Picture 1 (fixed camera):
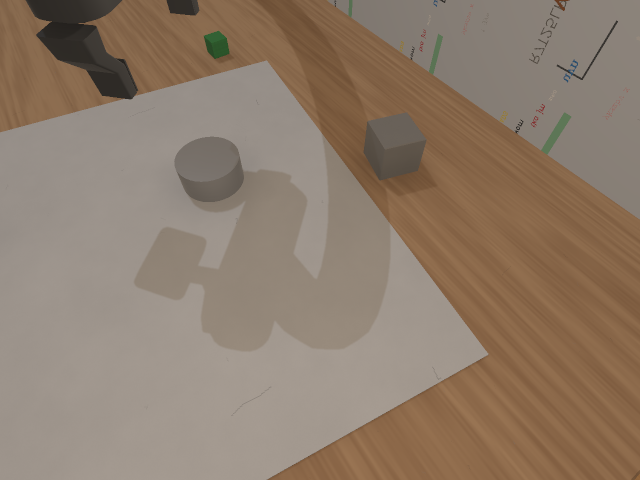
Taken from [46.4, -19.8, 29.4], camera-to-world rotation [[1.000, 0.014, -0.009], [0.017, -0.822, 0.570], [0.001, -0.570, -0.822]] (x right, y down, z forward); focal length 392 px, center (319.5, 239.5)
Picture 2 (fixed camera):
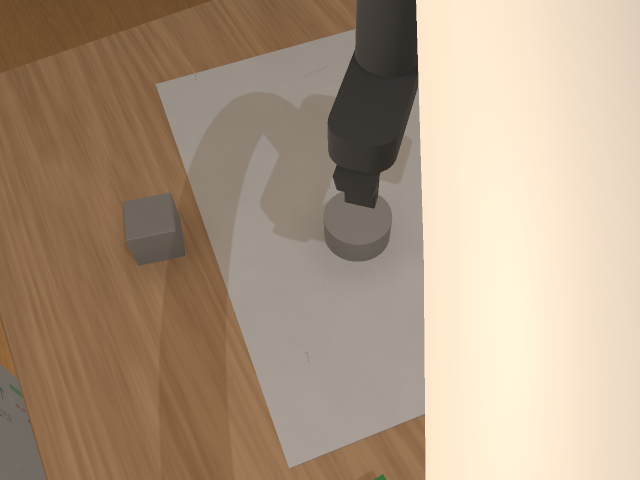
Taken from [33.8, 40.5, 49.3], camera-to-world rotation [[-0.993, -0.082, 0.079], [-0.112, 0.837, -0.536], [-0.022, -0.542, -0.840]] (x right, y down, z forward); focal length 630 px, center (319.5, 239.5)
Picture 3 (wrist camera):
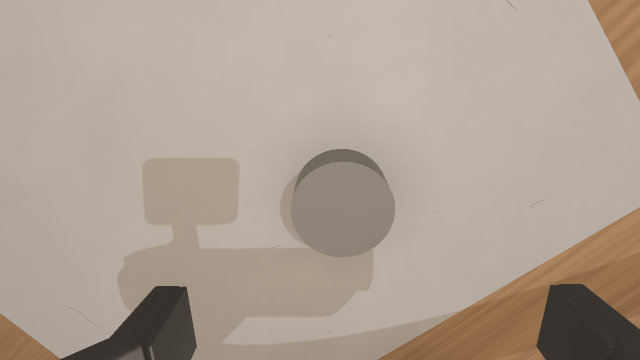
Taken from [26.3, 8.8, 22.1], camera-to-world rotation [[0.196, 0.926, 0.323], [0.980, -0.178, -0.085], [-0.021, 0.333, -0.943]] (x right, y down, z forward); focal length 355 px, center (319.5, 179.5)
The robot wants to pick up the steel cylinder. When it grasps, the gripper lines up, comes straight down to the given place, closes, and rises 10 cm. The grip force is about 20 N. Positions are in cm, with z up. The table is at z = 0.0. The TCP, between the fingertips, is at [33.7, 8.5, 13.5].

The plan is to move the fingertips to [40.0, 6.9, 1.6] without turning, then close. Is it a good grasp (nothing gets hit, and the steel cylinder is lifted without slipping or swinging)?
No

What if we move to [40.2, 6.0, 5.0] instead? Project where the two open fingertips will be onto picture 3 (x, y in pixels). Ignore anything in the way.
[239, 311] and [414, 310]

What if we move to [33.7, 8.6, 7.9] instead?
[241, 229] and [473, 227]

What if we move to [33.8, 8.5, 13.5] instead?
[193, 320] and [542, 319]

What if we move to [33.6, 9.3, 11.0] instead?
[238, 262] and [525, 260]

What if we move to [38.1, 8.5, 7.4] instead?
[263, 302] and [471, 301]

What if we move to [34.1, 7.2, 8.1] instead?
[211, 245] and [442, 243]
